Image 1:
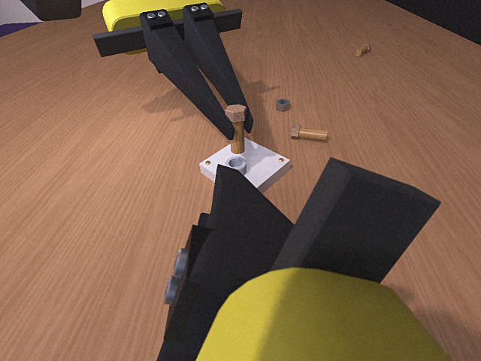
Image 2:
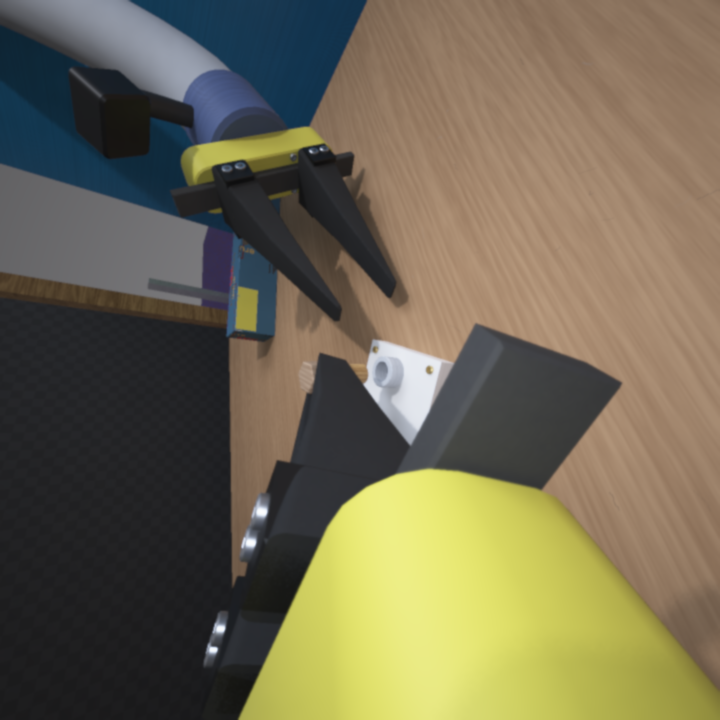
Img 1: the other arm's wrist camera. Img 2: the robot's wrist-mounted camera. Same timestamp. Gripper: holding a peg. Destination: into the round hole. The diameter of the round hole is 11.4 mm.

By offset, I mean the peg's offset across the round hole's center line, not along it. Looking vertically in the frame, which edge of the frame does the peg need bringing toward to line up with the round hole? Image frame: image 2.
The top edge

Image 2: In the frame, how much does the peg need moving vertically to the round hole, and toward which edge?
2.1 mm, toward the top edge

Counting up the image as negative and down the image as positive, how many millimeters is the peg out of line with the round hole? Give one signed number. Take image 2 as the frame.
+2.1 mm

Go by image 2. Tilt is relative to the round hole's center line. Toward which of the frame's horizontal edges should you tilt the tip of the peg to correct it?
Toward the bottom edge

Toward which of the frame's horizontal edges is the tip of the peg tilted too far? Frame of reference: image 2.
Toward the top edge

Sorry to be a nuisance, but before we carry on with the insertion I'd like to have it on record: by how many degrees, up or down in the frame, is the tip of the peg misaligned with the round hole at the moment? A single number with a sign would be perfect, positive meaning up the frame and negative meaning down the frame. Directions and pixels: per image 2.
+7°

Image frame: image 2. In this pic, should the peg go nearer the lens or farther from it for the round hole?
Nearer

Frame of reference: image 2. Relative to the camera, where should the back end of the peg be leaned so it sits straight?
Away from the camera

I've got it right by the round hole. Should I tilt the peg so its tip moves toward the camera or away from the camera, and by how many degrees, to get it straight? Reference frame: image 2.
Tip toward the camera, 3°
